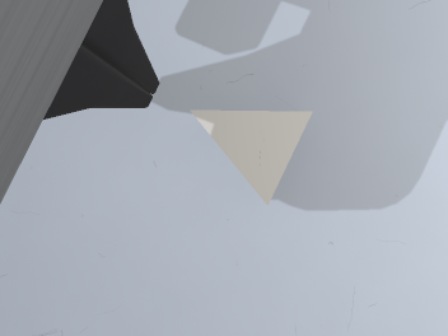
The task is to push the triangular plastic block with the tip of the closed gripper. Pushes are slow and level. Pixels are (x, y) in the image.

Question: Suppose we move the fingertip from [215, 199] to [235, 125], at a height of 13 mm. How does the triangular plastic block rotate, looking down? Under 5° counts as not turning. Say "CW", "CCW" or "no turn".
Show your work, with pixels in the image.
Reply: In the image, it goes mostly up.
The center of mass is at [255, 143].
The push's line passes left of the center of mass.
Pushing up, left of the center of mass, turns it clockwise.
Answer: CW
